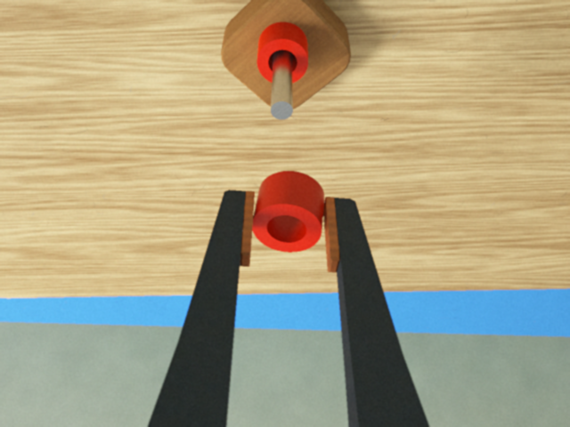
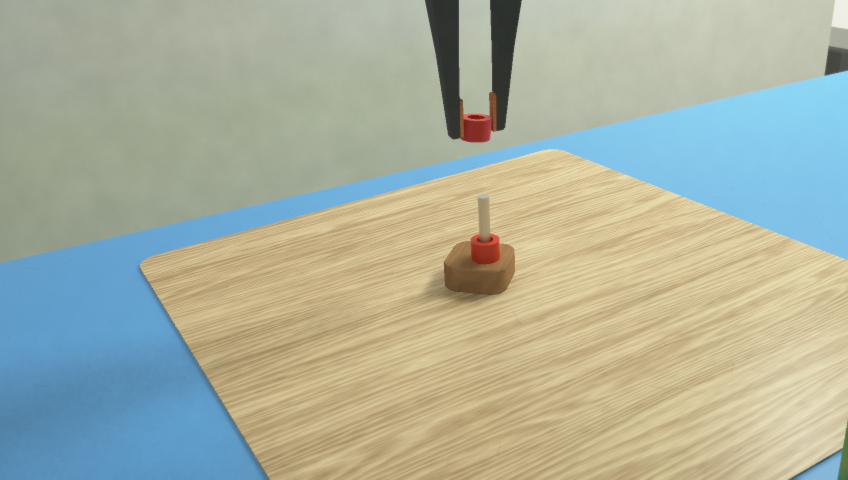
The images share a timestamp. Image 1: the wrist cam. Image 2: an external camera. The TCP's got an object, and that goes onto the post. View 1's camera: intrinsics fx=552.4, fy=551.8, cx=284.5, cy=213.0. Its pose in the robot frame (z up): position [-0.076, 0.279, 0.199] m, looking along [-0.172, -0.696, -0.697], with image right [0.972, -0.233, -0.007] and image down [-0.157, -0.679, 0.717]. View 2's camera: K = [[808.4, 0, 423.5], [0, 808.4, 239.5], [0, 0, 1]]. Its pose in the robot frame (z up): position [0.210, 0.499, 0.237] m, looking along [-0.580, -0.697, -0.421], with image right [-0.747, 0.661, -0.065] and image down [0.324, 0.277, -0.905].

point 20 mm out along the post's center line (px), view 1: (281, 151)
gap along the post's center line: 36 mm
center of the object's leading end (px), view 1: (291, 195)
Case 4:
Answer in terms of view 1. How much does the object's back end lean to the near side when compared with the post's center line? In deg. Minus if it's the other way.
0
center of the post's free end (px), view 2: (483, 196)
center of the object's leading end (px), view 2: (475, 138)
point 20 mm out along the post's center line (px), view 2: (482, 164)
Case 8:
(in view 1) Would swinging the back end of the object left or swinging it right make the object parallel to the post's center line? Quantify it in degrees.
right, 6°
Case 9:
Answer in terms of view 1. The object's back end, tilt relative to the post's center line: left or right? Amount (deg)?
left, 6°
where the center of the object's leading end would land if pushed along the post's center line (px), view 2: (477, 196)
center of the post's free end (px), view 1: (281, 110)
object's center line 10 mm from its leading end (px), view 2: (475, 121)
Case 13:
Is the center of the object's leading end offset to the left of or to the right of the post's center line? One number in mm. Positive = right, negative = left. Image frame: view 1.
3
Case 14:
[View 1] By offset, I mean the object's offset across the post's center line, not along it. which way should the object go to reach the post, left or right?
left
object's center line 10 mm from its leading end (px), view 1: (287, 222)
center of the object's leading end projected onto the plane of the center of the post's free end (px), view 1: (291, 115)
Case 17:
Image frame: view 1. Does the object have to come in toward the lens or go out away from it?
in
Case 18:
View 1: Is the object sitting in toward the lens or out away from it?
out
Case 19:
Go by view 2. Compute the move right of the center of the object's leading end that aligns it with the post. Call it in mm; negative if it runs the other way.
4
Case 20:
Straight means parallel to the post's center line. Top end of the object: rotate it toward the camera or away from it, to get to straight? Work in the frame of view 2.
Toward
